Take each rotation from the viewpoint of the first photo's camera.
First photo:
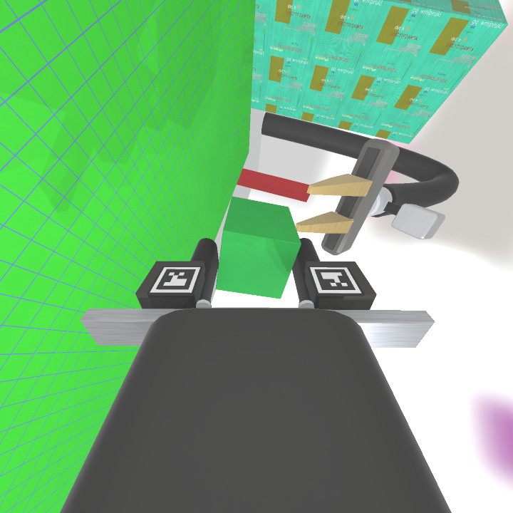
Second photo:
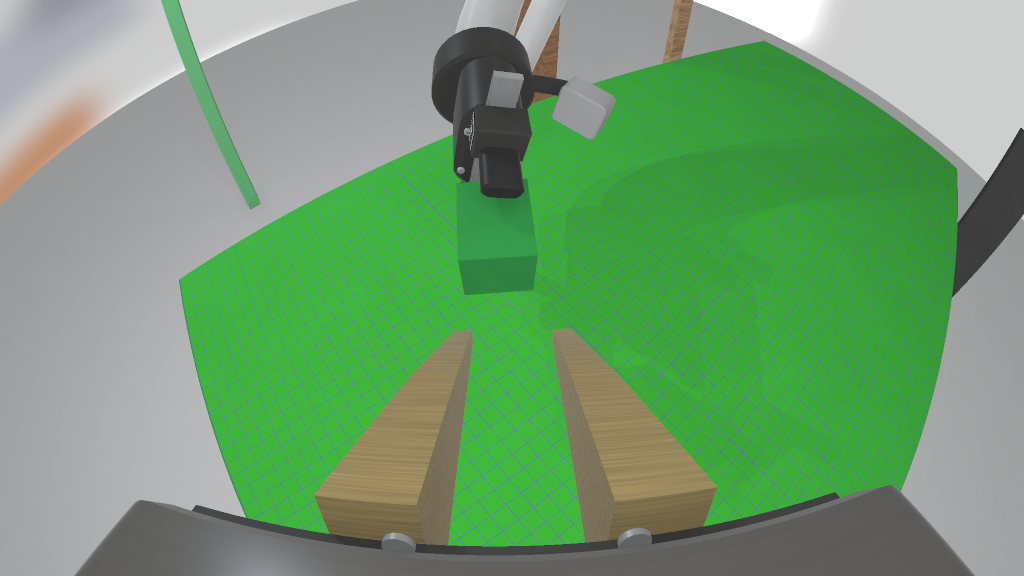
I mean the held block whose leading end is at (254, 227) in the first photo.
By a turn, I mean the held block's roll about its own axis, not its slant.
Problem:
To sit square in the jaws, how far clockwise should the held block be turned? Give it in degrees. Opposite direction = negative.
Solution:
-11
